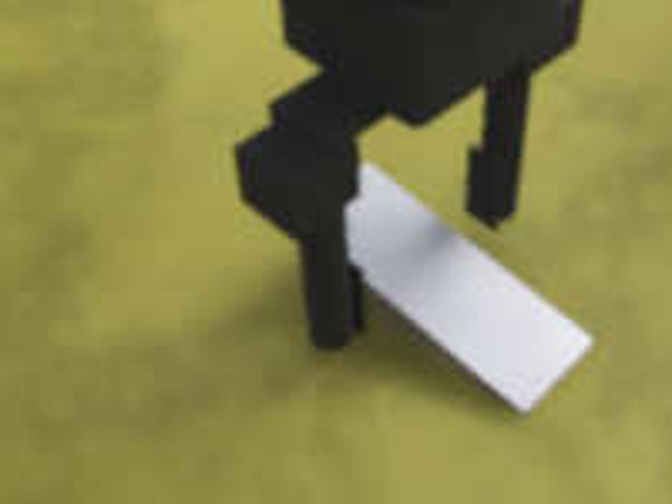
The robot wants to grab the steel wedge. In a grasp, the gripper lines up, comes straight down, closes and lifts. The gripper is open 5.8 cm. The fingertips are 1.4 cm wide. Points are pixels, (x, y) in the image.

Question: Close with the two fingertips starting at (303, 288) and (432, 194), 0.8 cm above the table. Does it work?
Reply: Yes
